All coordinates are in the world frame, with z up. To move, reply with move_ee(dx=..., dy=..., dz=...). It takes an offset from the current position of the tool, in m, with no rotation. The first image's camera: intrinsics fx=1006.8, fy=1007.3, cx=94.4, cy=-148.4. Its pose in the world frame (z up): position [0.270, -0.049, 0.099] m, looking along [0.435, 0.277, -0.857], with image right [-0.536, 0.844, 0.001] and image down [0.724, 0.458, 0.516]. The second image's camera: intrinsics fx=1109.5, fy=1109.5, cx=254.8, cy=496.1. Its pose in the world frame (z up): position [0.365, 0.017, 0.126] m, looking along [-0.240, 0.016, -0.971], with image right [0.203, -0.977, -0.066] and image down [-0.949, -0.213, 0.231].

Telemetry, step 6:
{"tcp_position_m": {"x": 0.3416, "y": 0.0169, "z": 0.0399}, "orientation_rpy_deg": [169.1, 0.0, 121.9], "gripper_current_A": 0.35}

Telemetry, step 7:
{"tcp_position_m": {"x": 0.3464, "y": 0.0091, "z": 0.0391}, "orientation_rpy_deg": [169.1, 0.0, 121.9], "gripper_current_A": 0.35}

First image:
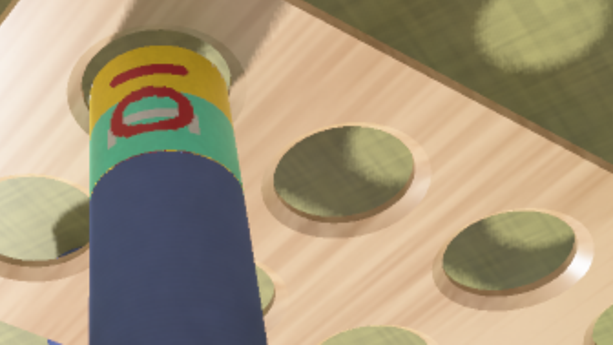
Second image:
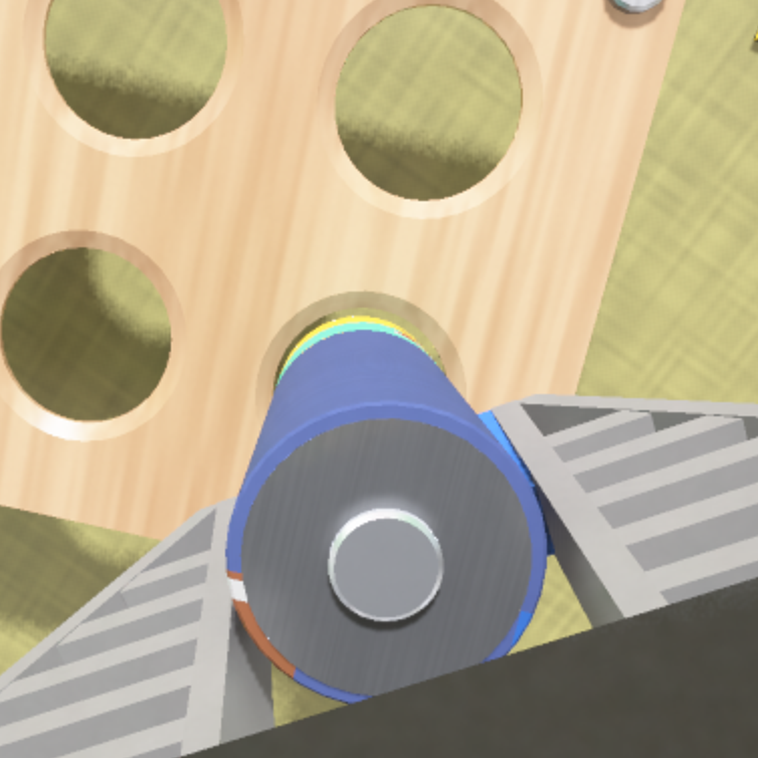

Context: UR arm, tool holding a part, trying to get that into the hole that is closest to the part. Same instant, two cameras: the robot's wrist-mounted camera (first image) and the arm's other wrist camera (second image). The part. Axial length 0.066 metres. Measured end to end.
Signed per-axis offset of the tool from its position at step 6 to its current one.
{"x": 0.0048, "y": -0.0078, "z": -0.0008}
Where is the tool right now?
{"x": 0.3464, "y": 0.0091, "z": 0.0391}
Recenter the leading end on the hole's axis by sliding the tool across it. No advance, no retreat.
move_ee(dx=0.0000, dy=-0.0003, dz=0.0000)
